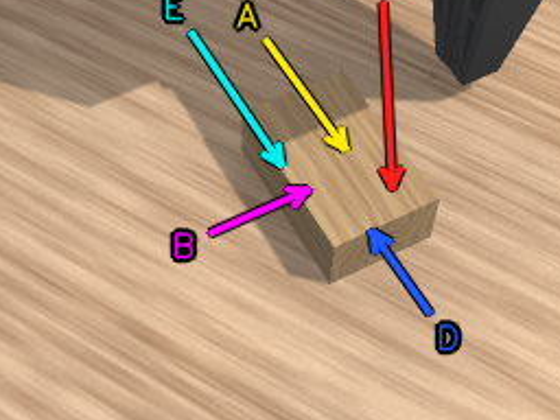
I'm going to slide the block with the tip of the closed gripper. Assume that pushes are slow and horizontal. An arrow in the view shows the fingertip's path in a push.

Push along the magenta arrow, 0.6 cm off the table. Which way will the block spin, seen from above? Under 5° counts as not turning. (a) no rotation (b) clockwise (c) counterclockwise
a
